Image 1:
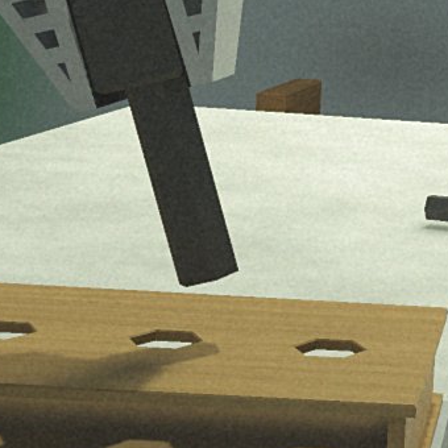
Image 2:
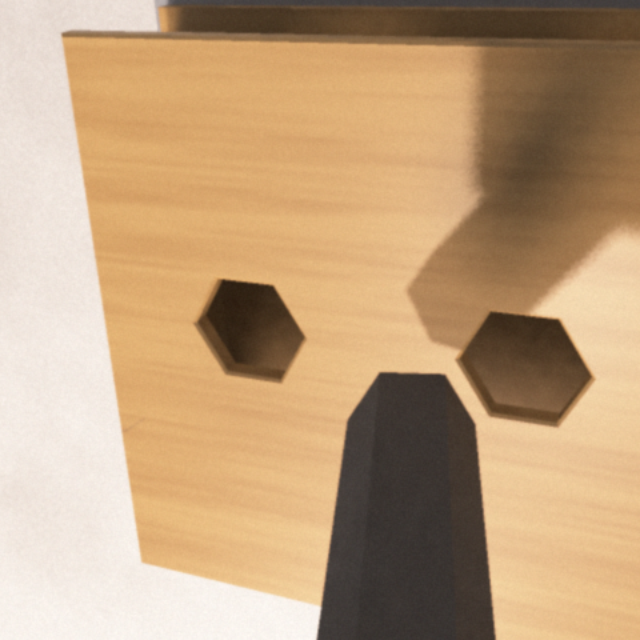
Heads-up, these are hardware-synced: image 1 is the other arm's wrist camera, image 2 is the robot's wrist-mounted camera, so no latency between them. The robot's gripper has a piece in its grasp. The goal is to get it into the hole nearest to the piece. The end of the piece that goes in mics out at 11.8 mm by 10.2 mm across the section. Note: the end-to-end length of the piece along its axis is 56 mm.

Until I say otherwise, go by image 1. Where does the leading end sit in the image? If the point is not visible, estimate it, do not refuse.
(209, 277)
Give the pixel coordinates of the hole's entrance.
(165, 338)
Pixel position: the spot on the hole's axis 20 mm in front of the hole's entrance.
(168, 236)
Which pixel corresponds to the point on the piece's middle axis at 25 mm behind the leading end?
(174, 151)
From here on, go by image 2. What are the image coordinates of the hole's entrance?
(523, 368)
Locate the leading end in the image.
(411, 421)
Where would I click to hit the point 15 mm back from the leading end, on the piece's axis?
(408, 536)
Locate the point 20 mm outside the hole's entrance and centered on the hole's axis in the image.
(476, 493)
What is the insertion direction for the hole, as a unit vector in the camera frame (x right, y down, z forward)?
[0.33, -0.30, 0.90]
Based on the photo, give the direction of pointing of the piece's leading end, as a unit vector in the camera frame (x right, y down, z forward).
[0.04, -0.30, 0.95]
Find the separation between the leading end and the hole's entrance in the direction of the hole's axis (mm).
12.5
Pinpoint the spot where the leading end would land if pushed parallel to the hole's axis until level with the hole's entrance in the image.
(447, 354)
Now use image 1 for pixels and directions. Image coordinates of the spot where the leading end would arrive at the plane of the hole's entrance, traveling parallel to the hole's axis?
(206, 341)
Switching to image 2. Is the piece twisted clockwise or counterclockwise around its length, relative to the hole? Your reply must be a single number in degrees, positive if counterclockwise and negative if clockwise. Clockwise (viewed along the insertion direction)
-3
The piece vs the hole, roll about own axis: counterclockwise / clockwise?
clockwise
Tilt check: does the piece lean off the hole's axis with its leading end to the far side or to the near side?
far side
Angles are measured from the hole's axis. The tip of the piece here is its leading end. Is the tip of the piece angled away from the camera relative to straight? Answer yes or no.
yes
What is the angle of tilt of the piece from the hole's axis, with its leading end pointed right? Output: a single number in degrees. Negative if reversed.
-16
